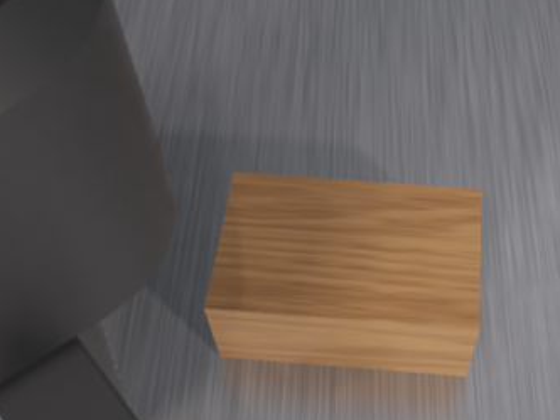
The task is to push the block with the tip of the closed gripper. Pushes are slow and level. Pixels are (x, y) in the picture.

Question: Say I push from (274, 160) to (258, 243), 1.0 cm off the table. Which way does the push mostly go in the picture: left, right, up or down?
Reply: down

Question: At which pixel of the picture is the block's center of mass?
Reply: (349, 273)

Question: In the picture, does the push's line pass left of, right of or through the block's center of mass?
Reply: Left of it

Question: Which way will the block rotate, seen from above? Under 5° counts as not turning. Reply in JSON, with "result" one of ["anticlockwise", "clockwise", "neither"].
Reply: {"result": "anticlockwise"}
